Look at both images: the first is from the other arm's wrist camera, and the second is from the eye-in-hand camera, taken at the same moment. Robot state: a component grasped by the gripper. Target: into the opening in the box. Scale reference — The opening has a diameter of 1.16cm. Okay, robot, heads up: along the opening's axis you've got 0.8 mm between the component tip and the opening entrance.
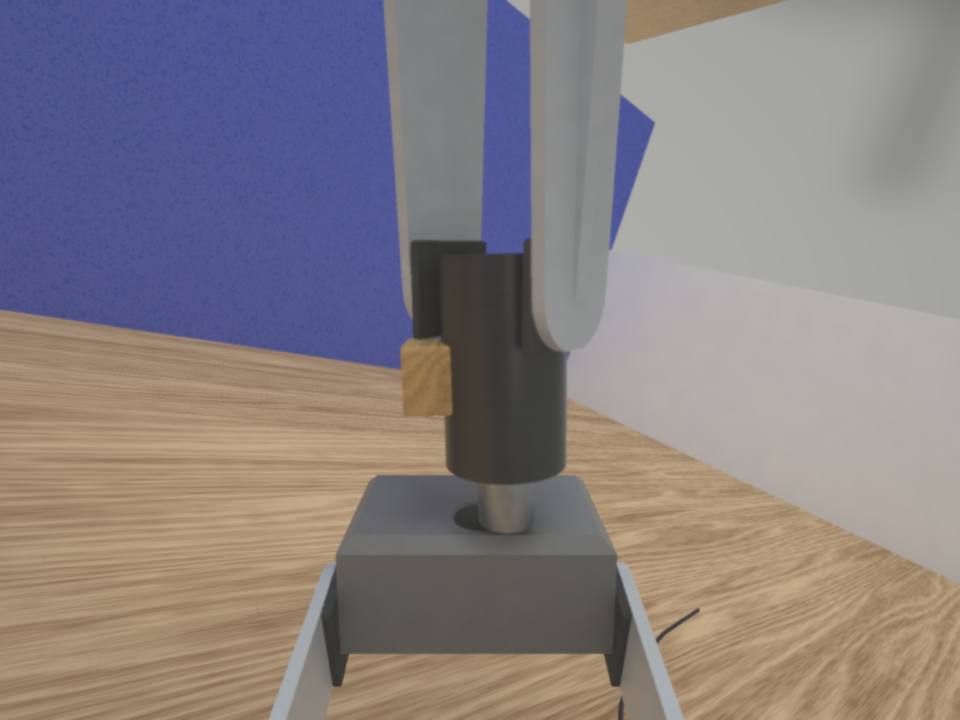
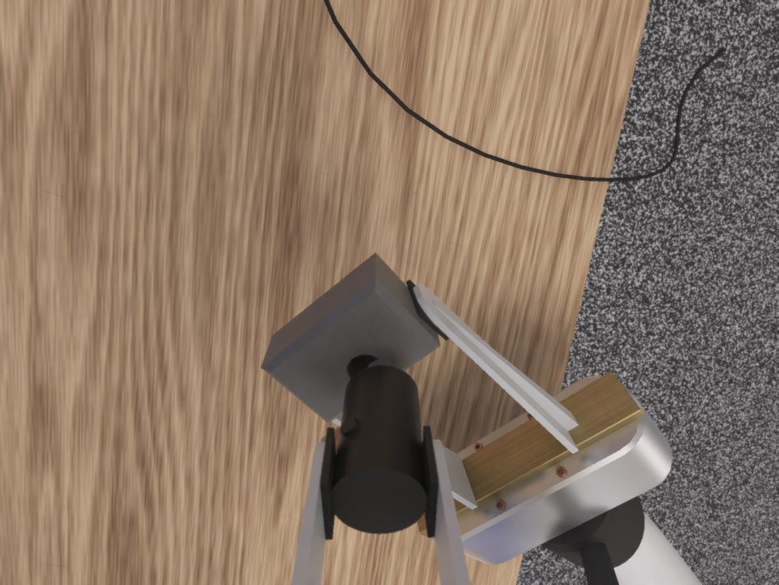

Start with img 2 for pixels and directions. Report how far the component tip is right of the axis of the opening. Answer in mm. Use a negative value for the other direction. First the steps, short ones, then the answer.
Tip at (382, 371), opening at (365, 370)
Gap along the axis ≈ 0.8 mm
Pushed straight in, it lands at (382, 370)
Its miss has a component of 17.5 px right
Scale that way ≈ 3.09 px/mm
Offset = 17.5 / 3.09 = 5.7 mm
=> 5.7
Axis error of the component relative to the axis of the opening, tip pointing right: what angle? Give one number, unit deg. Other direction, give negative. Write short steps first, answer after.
Tip at (382, 371)
30 mm back along its center line: (380, 441)
If it were straight, that would be at (384, 441)
The difference has a component of 4.1 px left
At about 3.8 px/mm, that's 4.1 / 3.8 = 1.1 mm
Its rear end leans asin(1.1 / 30) = 2° that way, so its tip points right
=> 2
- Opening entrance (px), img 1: (483, 515)
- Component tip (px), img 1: (506, 520)
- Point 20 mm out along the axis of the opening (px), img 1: (483, 415)
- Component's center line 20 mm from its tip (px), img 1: (504, 416)
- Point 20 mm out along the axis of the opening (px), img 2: (363, 413)
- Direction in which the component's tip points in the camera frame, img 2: [0.01, -0.45, 0.89]
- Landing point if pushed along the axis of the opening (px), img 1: (506, 524)
